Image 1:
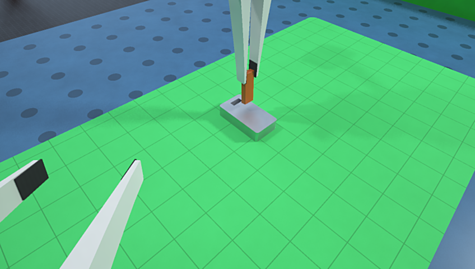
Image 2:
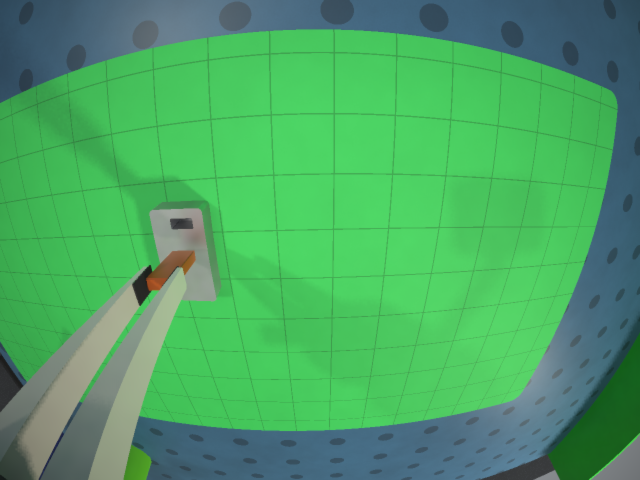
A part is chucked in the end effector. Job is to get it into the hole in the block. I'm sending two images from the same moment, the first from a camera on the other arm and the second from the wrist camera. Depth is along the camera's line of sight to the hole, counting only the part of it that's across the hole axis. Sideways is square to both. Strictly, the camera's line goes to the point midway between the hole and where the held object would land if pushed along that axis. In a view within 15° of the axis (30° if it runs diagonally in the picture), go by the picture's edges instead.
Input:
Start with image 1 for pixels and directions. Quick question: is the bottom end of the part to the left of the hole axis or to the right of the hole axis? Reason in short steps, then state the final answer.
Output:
Tip at (247, 101), hole at (236, 101)
Gap along the axis ≈ 8.9 mm
Pushed straight in, it lands at (246, 107)
Its miss has a component of 10.8 px to the right
Scale that way ≈ 0.83 px/mm
Offset = 10.8 / 0.83 = 13.0 mm
Final answer: Right
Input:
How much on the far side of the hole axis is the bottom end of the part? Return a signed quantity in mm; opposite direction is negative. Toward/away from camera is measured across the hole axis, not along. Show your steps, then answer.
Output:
Image 1: tip at (247, 101), hole at (236, 101)
Image 2: tip at (184, 255), hole at (181, 223)
Let g be the gap along the axis, d the offset away from image 1's camera, and s the offset to the right in image 1
s ≈ 13.1 mm
In image 1 it looks 0.7 mm out along the axis: 0.78 g + 0.63 d - 0.02 s = 0.7
In image 2 it looks 12.2 mm out along the axis: 0.52 g - 0.85 d - 0.04 s = 12.2
Solving: g = 8.9 mm, d = -9.5 mm
Final answer: -9.5
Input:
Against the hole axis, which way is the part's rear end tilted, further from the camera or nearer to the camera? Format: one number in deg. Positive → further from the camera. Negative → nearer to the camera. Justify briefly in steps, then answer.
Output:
If it were straight, the part would be seen about 51° from end-on
It's seen about 58° from end-on
Its rear end leans 58 - 51 = 7° further from the camera, so its tip points nearer to the camera
Final answer: +7
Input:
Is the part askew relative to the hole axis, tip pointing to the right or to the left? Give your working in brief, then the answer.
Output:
Tip at (247, 101)
30 mm back along its center line: (247, 78)
If it were straight, that would be at (249, 80)
The difference has a component of 1.4 px to the left
At about 0.91 px/mm, that's 1.4 / 0.91 = 1.5 mm
Its rear end leans asin(1.5 / 30) = 3° that way, so its tip points to the right
Final answer: Right
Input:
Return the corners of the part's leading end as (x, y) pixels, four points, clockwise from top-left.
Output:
(241, 103), (249, 98), (252, 100), (245, 104)
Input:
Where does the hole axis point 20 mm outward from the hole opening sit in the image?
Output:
(236, 88)
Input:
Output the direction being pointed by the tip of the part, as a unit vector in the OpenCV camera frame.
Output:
[0.01, 0.78, 0.63]
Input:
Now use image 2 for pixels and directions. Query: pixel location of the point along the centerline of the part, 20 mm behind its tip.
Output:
(172, 269)
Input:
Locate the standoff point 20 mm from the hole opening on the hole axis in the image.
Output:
(168, 238)
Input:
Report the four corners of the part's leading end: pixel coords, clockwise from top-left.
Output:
(173, 251), (193, 250), (195, 259), (174, 260)
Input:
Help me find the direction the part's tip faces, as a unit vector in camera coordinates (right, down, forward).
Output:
[-0.09, -0.31, 0.95]
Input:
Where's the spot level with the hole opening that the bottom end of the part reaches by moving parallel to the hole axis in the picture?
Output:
(189, 248)
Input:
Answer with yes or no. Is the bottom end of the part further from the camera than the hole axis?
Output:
Yes
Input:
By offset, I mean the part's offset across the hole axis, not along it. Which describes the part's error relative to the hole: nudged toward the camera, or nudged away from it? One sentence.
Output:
It's nudged away from the camera.
